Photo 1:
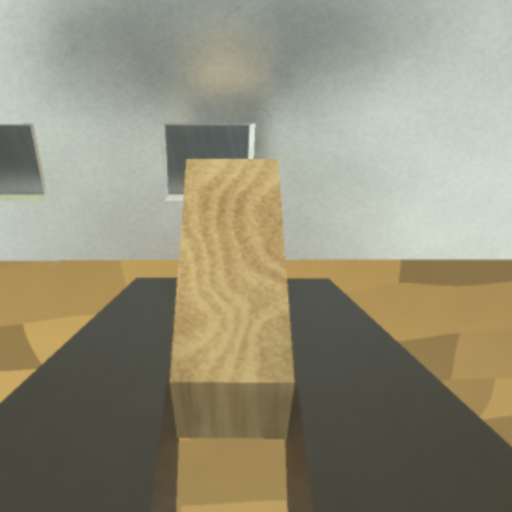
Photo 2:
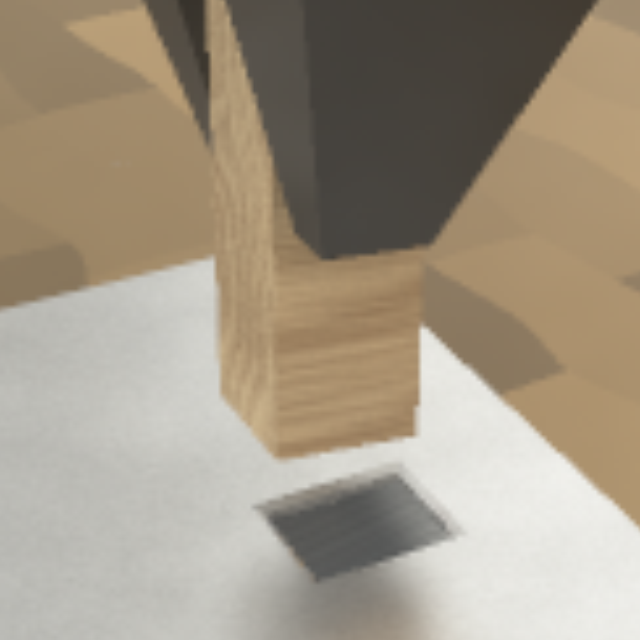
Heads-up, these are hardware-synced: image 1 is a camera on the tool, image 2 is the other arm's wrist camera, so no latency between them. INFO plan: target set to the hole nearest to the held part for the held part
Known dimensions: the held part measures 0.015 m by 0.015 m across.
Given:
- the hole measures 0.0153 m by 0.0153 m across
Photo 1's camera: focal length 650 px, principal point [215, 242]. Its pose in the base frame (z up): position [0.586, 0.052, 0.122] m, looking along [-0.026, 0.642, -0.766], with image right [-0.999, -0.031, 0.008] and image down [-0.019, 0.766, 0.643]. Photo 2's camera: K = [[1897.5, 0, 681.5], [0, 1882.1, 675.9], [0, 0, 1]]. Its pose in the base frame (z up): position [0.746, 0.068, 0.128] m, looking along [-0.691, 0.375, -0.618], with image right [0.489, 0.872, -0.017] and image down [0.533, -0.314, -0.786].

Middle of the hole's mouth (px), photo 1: [207, 163]
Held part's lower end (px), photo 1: [232, 192]
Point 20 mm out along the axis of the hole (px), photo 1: [207, 231]
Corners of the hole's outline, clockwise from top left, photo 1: [164, 127], [250, 127], [247, 197], [168, 197]
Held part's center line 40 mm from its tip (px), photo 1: [231, 403]
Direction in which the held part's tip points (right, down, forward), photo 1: [0.02, -0.74, 0.67]
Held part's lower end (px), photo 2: [318, 415]
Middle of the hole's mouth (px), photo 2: [358, 519]
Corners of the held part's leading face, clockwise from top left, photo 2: [220, 394], [355, 372], [417, 435], [277, 461]
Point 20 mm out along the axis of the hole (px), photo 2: [333, 348]
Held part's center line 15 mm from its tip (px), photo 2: [318, 278]
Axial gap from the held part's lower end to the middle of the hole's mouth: 10.8 mm
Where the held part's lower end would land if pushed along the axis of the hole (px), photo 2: [331, 503]
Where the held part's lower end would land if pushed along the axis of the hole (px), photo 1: [230, 158]
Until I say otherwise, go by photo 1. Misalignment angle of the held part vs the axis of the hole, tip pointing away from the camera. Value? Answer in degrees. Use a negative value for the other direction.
-8
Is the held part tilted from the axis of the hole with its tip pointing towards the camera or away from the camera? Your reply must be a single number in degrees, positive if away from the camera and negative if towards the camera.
-8
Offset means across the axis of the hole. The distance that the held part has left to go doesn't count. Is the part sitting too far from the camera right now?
No
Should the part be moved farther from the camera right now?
Yes
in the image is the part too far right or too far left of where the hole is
too far right
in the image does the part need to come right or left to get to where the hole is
left
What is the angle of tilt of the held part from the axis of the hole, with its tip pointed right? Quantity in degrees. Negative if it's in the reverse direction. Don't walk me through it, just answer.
2
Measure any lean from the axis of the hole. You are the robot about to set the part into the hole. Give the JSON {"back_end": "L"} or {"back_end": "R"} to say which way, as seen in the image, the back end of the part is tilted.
{"back_end": "L"}
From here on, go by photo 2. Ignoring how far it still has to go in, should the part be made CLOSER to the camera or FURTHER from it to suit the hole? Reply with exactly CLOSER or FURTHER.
CLOSER
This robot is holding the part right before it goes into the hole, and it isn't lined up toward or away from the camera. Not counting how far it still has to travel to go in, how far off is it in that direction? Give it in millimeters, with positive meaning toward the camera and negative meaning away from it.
-3.7 mm
